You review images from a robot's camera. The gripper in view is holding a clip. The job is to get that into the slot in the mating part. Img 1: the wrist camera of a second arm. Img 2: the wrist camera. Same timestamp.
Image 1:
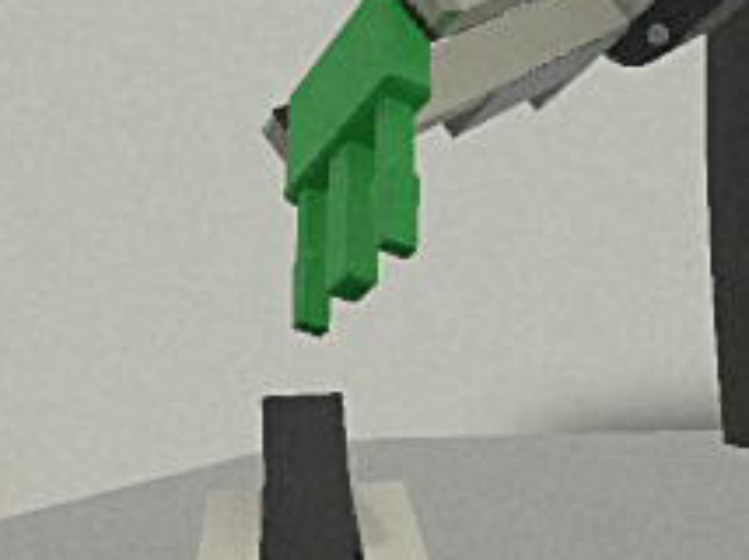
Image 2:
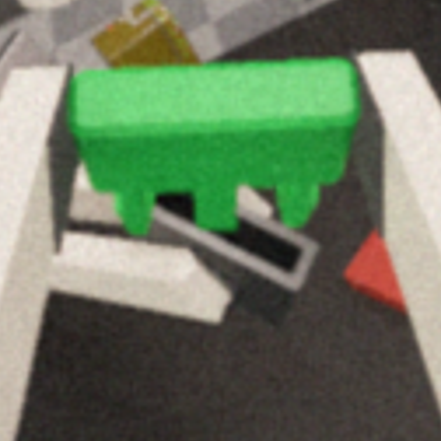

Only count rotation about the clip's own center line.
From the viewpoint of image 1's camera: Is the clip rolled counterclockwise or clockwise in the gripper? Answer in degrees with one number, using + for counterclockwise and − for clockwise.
0
